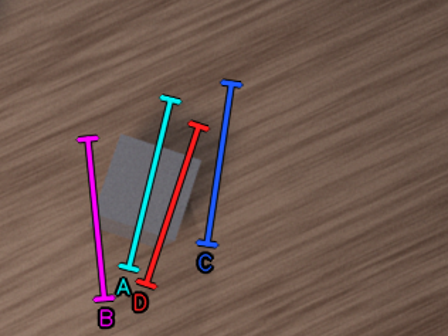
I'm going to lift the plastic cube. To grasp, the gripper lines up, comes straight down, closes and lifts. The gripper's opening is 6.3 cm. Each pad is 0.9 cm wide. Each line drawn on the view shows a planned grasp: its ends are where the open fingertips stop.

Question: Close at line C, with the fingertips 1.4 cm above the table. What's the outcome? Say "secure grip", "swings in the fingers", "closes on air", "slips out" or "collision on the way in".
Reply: closes on air
